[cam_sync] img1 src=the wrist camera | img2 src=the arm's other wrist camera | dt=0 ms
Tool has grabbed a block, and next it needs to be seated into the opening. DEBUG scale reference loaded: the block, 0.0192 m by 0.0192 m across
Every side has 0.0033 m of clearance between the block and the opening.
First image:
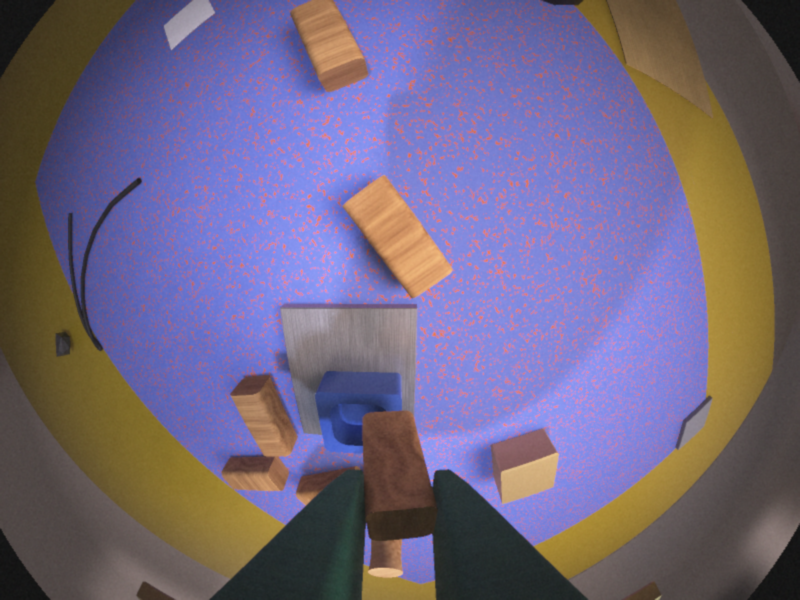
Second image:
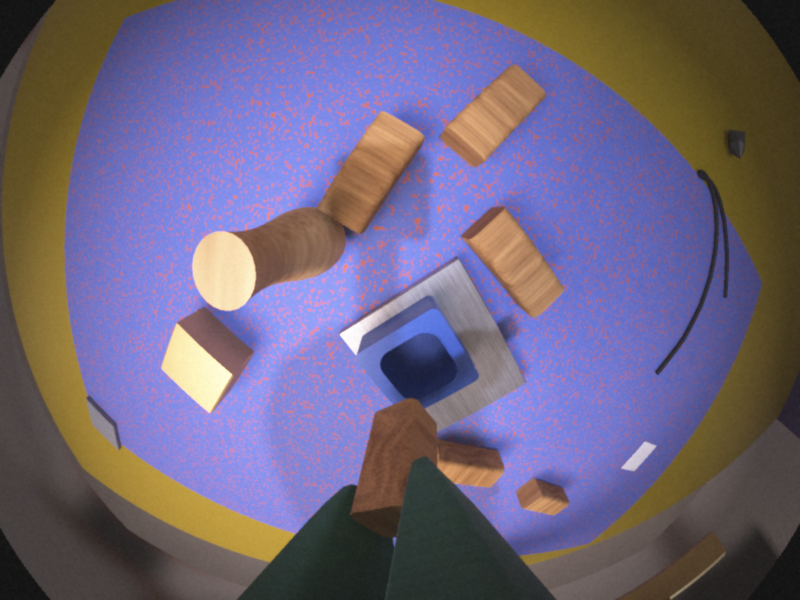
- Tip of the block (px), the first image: (388, 430)
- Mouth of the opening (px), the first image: (360, 426)
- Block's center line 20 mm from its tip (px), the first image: (393, 468)
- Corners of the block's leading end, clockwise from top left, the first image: (361, 412), (413, 409), (412, 445), (365, 448)
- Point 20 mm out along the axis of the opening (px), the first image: (354, 459)
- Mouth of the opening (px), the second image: (419, 368)
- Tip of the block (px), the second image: (405, 421)
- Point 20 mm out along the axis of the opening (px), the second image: (423, 399)
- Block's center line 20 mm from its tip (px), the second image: (401, 463)
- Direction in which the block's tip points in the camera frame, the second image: [0.09, -0.36, 0.93]
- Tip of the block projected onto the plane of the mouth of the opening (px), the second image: (405, 401)
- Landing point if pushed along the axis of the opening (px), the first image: (389, 409)
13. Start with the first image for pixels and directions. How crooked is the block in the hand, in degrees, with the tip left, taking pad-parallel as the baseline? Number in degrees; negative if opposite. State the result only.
7
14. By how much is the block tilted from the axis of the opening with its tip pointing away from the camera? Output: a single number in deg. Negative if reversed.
1
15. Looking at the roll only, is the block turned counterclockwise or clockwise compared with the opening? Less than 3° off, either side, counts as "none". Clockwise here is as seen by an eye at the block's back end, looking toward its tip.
none
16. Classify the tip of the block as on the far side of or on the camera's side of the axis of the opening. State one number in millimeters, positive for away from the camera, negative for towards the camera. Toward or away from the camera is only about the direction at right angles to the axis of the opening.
-11.8
